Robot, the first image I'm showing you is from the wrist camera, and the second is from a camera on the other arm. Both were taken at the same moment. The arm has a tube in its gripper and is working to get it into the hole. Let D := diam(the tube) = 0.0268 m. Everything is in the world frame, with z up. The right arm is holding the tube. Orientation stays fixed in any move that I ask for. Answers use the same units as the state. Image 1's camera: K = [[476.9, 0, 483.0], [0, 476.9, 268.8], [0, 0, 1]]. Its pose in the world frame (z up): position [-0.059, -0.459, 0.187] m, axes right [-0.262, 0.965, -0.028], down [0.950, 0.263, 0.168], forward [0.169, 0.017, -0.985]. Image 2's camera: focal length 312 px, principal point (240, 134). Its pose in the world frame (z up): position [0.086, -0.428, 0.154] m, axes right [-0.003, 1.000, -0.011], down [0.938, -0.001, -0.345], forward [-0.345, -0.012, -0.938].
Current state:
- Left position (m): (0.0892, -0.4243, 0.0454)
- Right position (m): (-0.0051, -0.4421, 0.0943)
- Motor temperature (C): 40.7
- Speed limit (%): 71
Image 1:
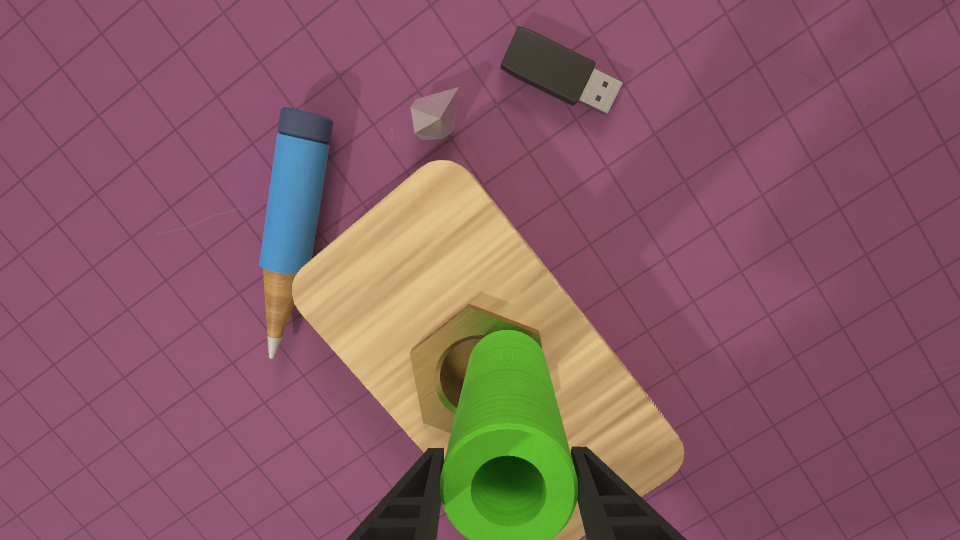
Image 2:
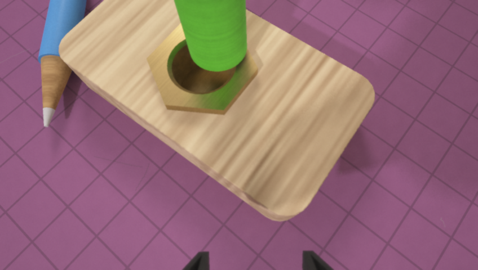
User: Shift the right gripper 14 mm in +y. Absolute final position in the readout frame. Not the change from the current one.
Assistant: (-0.0051, -0.4281, 0.0943)

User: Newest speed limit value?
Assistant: 71%
